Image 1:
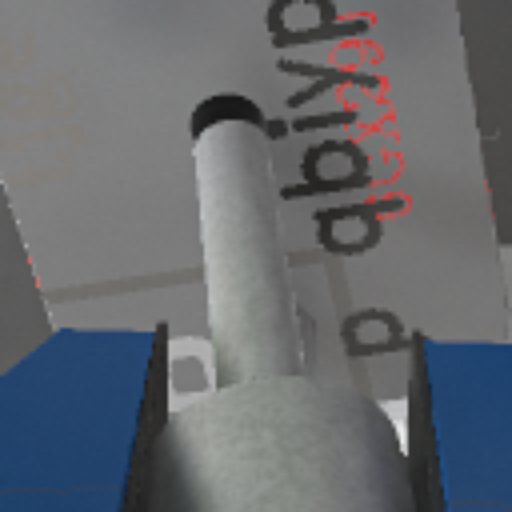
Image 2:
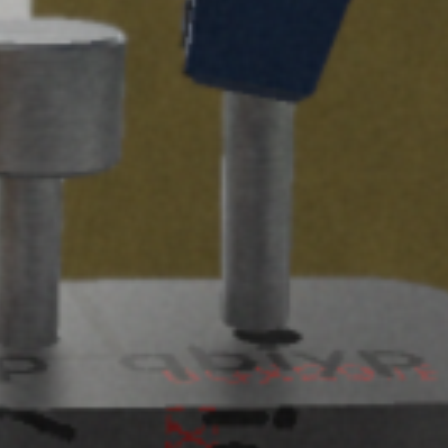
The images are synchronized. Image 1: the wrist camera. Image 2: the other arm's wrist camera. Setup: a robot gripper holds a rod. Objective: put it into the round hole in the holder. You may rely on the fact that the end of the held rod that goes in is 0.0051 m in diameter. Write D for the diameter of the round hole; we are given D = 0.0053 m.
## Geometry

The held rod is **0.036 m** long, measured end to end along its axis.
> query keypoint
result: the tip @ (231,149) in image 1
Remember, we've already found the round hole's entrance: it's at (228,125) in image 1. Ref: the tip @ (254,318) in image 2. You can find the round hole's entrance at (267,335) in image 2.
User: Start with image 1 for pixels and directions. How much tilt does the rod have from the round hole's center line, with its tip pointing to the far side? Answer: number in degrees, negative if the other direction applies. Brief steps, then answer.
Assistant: Tip at (231,149)
20 mm back along its center line: (260,371)
If it were straight, that would be at (220,361)
The difference has a component of 10.0 px to the far side
At about 13.45 px/mm, that's 10.0 / 13.45 = 0.7 mm
Its back end leans asin(0.7 / 20) = 2° that way, so its tip points to the near side
Answer: -2
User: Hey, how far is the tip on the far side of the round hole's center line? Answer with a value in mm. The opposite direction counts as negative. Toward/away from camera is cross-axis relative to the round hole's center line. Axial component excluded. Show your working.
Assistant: Image 1: tip at (231,149), round hole at (228,125)
Image 2: tip at (254,318), round hole at (267,335)
Let g be the gap along the axis, d the offset away from image 1's camera, and s the offset to the right in image 1
s ≈ 0.3 mm
In image 1 it looks 1.6 mm out along the axis: 0.57 g + 0.82 d = 1.6
In image 2 it looks 1.2 mm out along the axis: 0.96 g - 0.28 s = 1.2
Solving: g = 1.3 mm, d = 1.0 mm
Answer: 1.0
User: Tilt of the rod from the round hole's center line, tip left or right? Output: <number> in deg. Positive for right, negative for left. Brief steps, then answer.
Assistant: Tip at (231,149)
20 mm back along its center line: (260,371)
If it were straight, that would be at (220,361)
The difference has a component of 40.8 px right
At about 17.73 px/mm, that's 40.8 / 17.73 = 2.3 mm
Its back end leans asin(2.3 / 20) = 7° that way, so its tip points left
Answer: -7
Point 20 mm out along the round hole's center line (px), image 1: (216,330)
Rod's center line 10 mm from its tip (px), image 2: (257,196)
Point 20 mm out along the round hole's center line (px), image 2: (282,79)
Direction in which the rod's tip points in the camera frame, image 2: [0.06, 0.93, 0.36]
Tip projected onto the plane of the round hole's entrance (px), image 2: (253,335)
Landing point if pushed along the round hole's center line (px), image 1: (232,138)
